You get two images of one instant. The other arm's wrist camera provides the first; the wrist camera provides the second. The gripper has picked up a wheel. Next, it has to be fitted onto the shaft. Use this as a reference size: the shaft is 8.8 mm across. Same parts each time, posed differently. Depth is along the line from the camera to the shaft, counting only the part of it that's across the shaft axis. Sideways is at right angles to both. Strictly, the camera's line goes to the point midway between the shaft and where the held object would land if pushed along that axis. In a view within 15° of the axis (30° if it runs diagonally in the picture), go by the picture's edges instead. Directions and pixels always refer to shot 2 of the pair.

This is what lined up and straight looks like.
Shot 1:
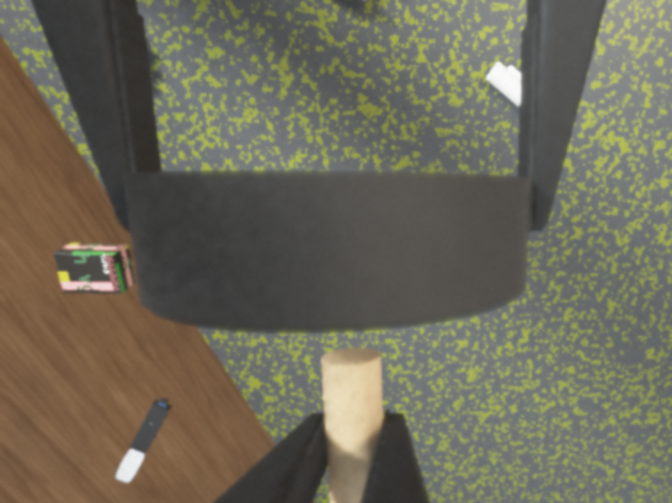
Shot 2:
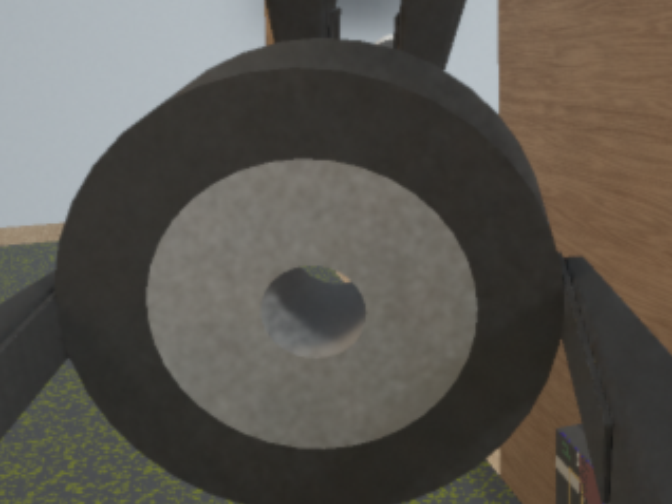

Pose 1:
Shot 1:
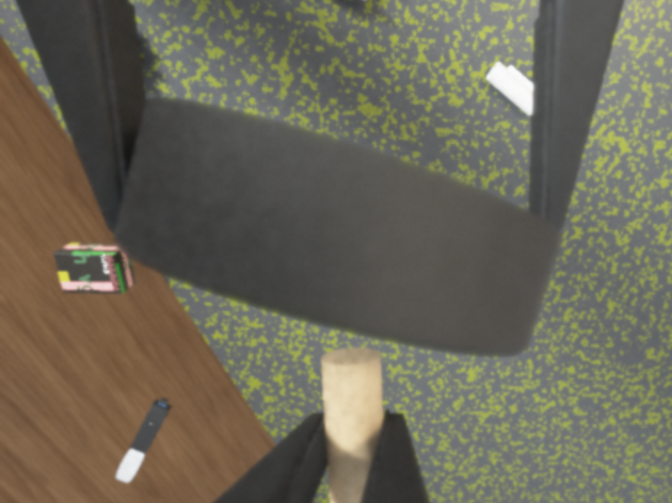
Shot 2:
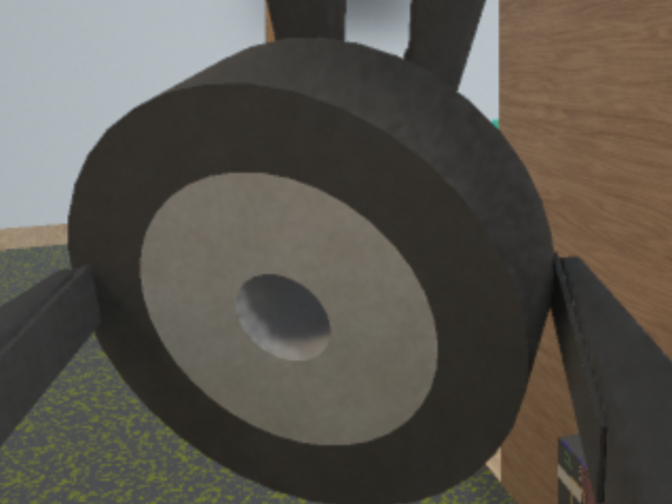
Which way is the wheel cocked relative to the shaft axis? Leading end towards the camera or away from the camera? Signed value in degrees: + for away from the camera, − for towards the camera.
-11

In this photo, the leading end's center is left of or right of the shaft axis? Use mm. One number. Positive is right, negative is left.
-2

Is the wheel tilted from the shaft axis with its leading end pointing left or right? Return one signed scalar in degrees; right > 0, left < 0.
14
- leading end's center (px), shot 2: (345, 239)
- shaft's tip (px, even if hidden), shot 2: (356, 247)

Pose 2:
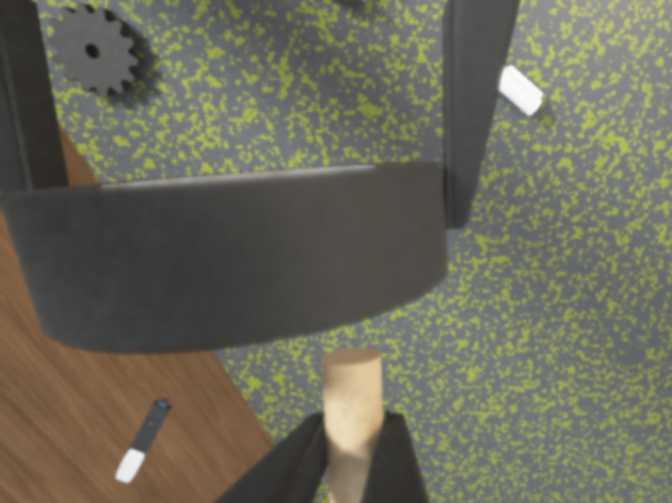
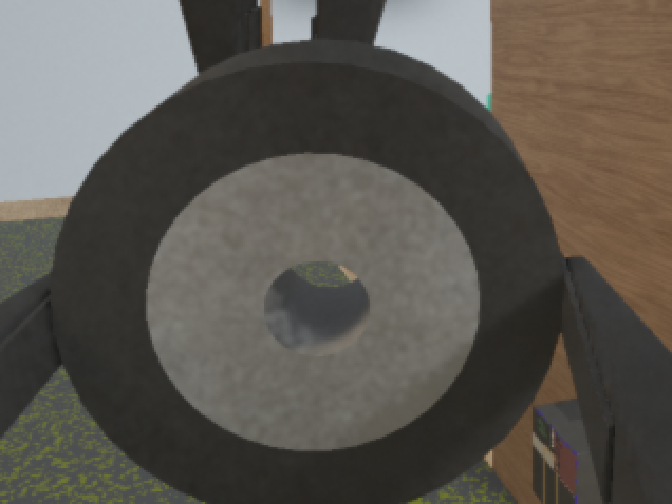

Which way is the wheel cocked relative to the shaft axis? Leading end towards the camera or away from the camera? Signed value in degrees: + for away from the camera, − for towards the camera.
6

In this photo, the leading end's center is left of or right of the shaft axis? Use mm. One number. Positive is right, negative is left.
10

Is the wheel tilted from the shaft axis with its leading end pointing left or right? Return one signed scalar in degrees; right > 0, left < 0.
-2
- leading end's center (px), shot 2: (329, 247)
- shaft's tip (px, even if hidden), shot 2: (261, 212)
